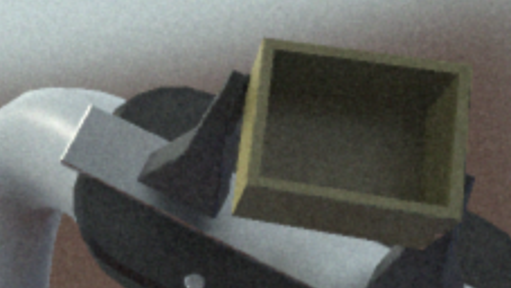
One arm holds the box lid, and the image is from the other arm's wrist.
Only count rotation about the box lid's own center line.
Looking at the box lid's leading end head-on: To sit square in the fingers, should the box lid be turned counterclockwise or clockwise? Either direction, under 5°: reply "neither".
Clockwise
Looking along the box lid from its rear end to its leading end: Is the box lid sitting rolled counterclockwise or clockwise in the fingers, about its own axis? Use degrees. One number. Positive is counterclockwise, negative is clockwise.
-19
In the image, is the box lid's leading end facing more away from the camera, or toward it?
Toward
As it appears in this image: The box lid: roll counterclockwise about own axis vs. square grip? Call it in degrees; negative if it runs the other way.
+19
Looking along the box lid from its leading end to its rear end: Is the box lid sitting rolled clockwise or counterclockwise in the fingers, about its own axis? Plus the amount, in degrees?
Counterclockwise, 19°
